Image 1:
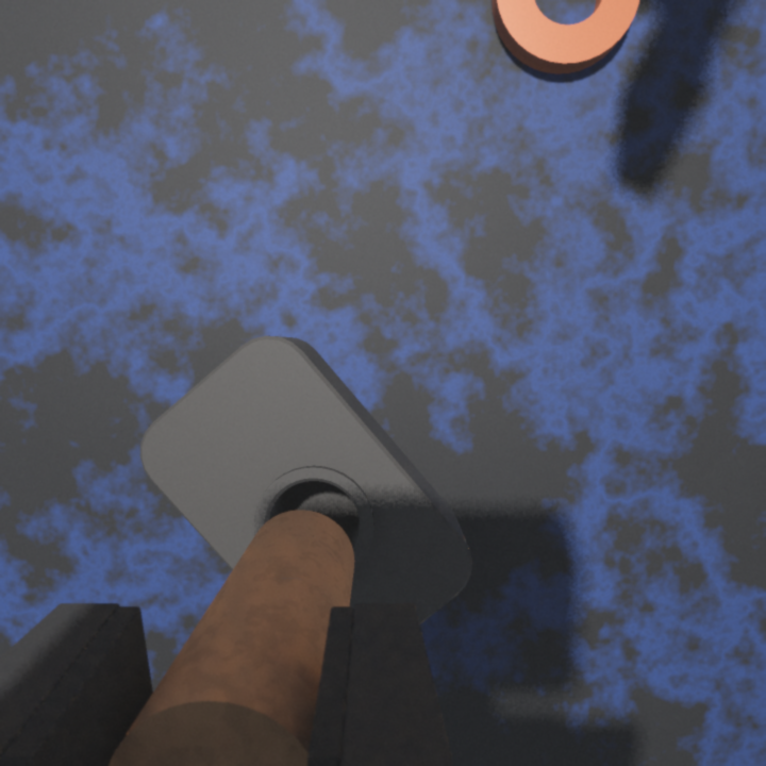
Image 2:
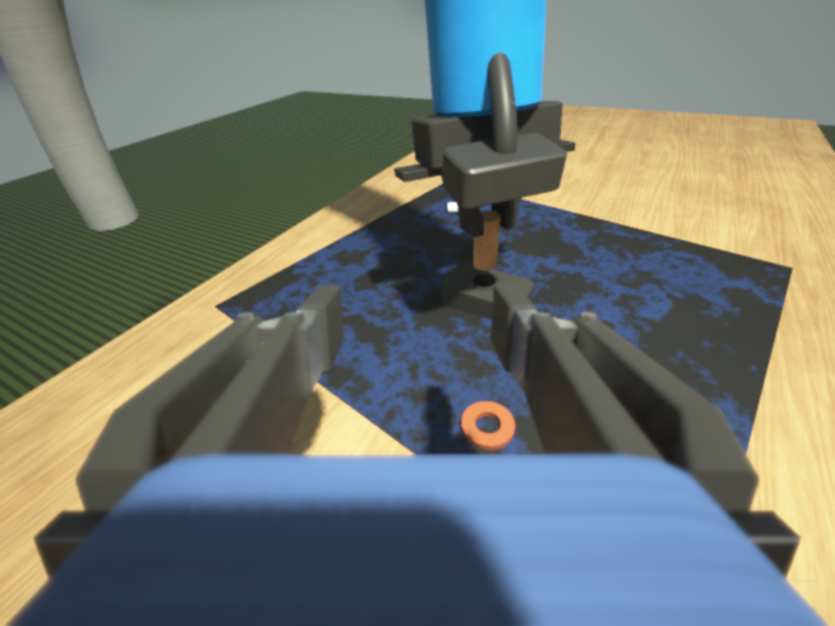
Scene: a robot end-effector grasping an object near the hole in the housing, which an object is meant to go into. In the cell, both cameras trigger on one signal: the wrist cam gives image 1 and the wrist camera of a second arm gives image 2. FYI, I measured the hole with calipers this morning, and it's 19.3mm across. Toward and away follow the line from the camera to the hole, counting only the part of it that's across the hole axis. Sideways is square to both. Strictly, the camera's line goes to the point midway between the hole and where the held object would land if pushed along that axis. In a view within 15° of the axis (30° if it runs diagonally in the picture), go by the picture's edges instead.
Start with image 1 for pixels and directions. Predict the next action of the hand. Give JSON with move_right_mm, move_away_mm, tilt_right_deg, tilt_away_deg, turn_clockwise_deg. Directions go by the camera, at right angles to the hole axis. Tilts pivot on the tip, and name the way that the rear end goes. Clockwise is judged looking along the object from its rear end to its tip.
{"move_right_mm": -0.1, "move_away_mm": 0.1, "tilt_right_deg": 0, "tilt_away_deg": -1, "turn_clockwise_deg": 0}
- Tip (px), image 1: (301, 561)
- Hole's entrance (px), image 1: (313, 526)
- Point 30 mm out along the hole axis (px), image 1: (283, 607)
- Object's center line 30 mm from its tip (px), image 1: (254, 690)
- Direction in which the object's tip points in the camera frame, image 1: [0.00, -0.10, 1.00]
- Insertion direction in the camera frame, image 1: [0.00, -0.09, 1.00]
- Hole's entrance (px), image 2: (484, 280)
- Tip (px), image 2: (484, 264)
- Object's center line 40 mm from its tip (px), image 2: (487, 219)
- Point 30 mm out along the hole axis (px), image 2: (486, 249)
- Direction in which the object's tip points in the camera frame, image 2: [0.06, 0.78, 0.62]
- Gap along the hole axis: 16 mm
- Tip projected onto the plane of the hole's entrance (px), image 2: (483, 280)
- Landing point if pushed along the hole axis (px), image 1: (314, 526)
